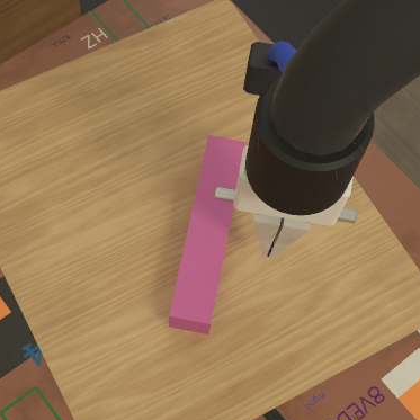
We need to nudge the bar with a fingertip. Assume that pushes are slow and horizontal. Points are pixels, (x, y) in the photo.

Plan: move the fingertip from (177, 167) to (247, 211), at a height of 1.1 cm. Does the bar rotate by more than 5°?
Yes.
